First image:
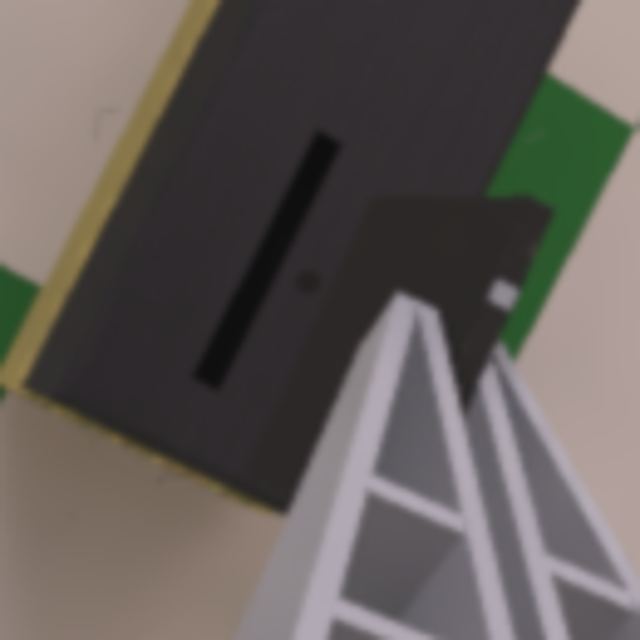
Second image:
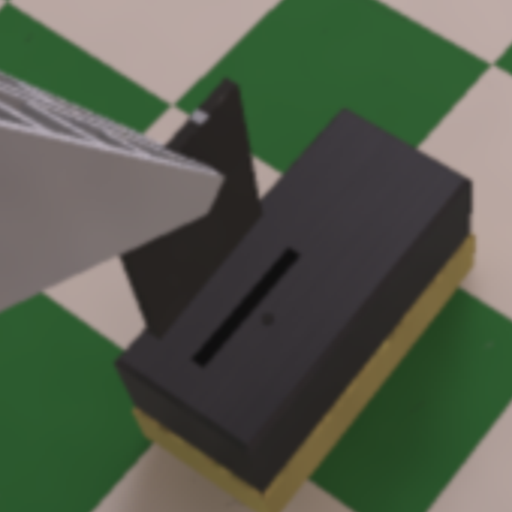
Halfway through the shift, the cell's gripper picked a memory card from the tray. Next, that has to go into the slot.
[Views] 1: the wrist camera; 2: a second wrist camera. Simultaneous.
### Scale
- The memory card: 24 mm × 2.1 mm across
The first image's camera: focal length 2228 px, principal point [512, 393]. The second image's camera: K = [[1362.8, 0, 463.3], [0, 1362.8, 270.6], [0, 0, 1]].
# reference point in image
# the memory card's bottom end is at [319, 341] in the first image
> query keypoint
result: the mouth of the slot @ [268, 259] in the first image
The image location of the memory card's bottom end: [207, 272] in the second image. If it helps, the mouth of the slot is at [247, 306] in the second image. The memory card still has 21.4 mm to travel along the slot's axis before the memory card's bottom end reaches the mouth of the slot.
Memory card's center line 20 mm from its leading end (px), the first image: [408, 356]
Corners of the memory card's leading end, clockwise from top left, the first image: [370, 198], [392, 209], [268, 486], [245, 476]
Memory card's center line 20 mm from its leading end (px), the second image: [186, 198]
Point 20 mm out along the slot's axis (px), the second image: [228, 240]
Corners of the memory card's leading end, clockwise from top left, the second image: [251, 208], [263, 215], [160, 340], [148, 333]
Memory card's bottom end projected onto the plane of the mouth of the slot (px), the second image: [229, 340]
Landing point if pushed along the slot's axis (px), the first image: [250, 332]
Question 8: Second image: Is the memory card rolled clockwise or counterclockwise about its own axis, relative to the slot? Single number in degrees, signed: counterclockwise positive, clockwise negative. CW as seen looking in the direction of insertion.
2
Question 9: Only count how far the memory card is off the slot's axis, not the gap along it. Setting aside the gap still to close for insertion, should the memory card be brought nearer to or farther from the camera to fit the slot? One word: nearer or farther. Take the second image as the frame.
farther
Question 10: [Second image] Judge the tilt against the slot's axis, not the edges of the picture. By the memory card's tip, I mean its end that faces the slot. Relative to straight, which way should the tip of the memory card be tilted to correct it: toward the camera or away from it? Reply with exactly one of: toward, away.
toward
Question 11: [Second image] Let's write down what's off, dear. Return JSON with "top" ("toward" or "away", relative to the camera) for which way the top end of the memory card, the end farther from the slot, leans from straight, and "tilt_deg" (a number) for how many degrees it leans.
{"top": "toward", "tilt_deg": 2}
